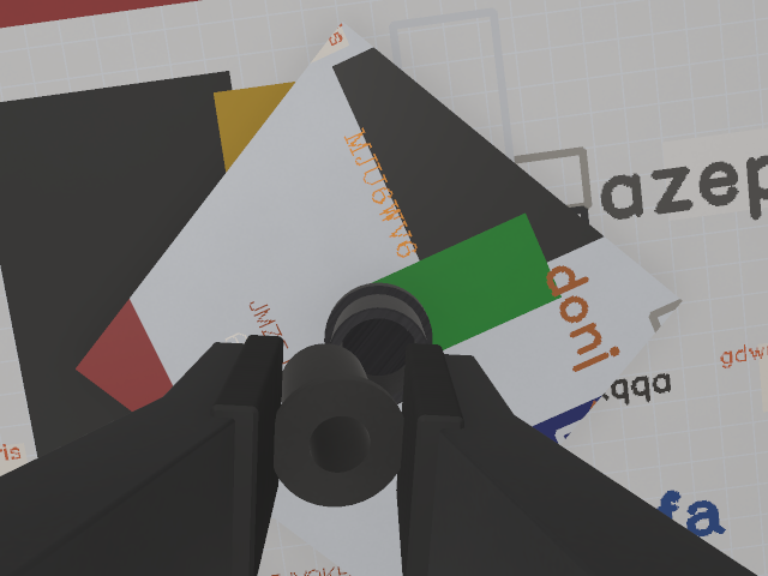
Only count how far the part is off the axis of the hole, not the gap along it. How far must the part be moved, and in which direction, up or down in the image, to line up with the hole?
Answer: 3.0 mm down

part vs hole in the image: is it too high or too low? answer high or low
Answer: high

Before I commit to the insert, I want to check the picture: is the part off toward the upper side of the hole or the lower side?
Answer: It's off toward the upper side in the picture.

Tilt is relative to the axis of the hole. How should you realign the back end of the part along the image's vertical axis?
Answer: Tilt it up

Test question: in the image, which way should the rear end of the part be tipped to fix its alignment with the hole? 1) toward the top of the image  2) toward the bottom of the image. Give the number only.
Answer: 1

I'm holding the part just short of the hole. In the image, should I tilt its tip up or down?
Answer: Down

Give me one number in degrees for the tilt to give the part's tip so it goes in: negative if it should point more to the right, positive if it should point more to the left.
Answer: -9.3°

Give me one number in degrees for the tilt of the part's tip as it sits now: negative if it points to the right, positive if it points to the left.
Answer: +9.3°

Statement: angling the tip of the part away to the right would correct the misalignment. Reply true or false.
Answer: true

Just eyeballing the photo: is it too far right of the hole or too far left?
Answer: It's too far left.

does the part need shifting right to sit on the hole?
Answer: yes
